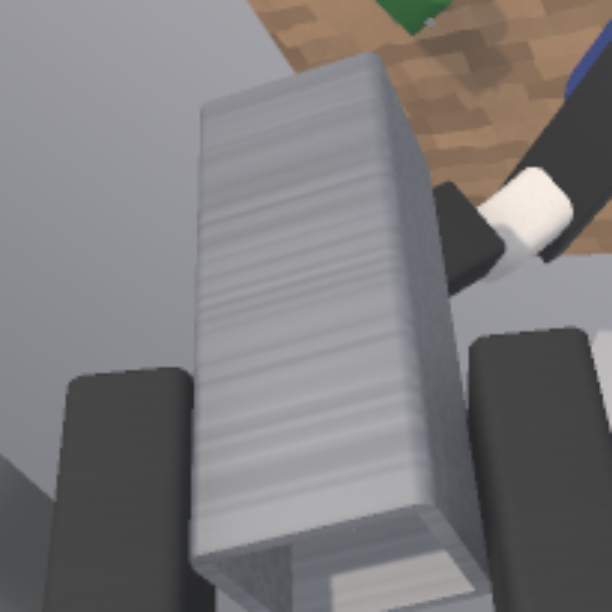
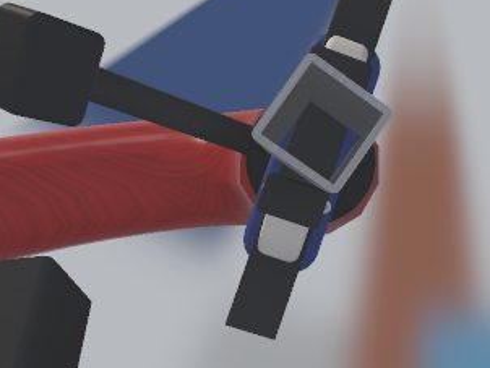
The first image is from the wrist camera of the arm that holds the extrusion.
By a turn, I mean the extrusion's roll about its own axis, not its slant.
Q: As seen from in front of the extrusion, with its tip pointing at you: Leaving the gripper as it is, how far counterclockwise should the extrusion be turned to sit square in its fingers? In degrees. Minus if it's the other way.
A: +16
